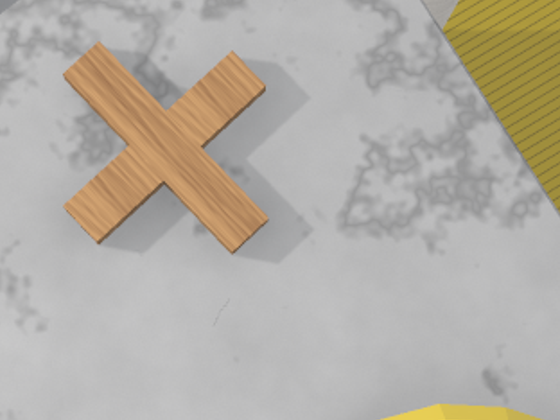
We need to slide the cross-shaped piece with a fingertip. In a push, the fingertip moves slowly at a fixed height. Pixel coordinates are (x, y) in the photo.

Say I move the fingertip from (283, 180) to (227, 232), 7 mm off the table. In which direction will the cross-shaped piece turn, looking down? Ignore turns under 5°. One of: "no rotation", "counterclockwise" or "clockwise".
clockwise
